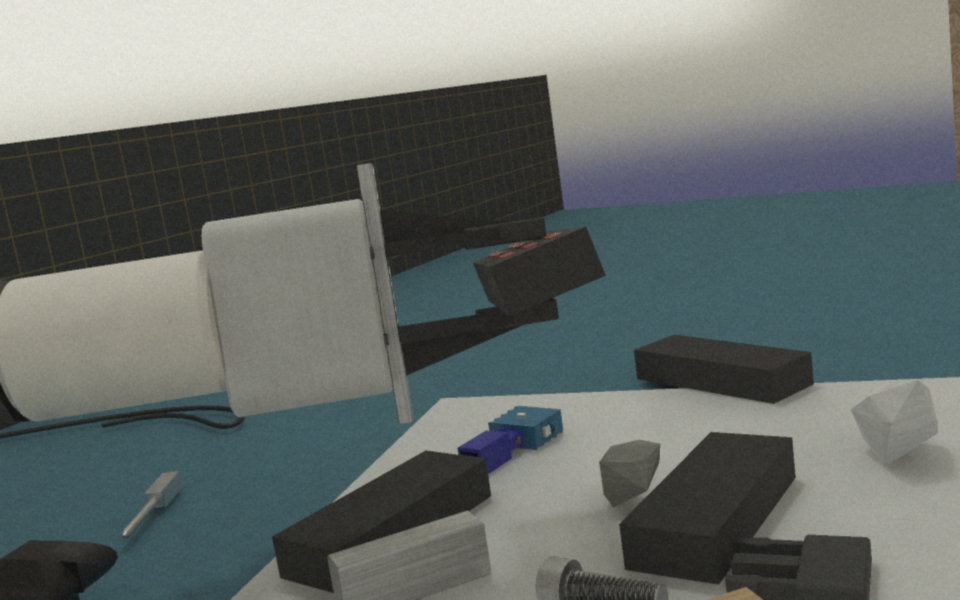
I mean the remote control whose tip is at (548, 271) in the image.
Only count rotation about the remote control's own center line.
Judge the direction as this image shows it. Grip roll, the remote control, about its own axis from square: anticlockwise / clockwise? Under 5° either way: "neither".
Anticlockwise
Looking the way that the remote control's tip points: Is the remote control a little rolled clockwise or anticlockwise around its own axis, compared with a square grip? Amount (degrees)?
Clockwise, 14°
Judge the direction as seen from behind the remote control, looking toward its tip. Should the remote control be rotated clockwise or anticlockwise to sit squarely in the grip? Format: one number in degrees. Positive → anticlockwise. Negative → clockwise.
14
